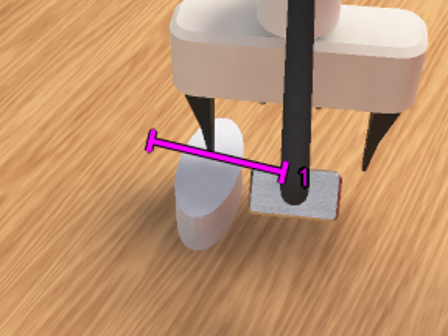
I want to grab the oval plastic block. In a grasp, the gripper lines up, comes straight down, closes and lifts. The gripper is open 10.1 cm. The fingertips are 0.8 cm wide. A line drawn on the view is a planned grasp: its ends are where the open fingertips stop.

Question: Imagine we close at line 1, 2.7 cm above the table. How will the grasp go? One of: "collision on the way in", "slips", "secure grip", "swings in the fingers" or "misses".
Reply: secure grip
